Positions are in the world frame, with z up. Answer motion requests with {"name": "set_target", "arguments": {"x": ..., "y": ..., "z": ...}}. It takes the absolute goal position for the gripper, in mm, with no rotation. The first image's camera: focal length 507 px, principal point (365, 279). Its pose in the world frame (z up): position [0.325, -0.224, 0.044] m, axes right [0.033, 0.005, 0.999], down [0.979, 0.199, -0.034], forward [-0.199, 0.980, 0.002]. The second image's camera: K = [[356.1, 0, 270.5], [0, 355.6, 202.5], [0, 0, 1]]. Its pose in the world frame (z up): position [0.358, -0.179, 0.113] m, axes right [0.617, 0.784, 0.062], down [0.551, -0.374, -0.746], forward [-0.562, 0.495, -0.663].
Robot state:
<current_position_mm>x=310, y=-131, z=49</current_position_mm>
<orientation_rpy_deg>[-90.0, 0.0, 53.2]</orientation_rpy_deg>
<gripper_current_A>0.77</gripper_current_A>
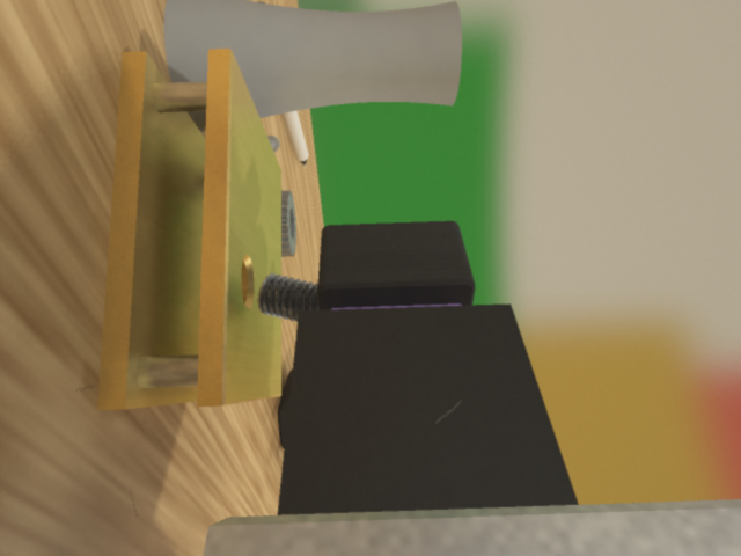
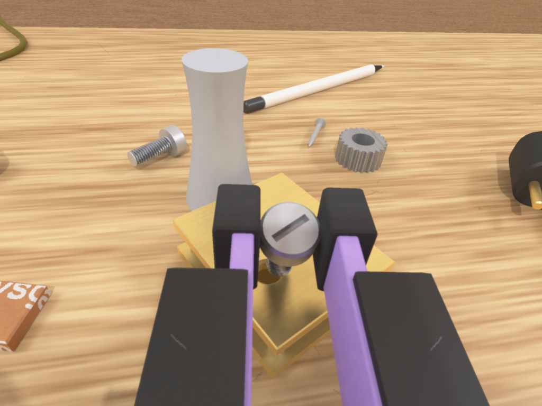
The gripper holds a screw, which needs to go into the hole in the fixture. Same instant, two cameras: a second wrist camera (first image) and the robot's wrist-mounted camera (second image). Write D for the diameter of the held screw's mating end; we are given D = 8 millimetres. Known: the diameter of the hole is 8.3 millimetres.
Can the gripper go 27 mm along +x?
{"name": "set_target", "arguments": {"x": 337, "y": -131, "z": 49}}
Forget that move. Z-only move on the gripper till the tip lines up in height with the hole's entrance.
{"name": "set_target", "arguments": {"x": 310, "y": -131, "z": 46}}
